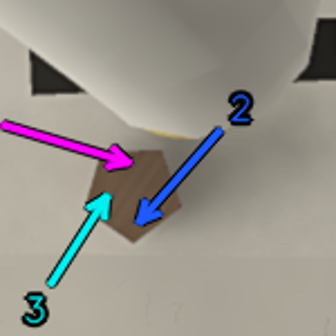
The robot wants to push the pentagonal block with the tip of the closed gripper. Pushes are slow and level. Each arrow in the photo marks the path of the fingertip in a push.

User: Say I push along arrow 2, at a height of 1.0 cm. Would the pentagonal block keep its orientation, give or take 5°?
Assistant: No.
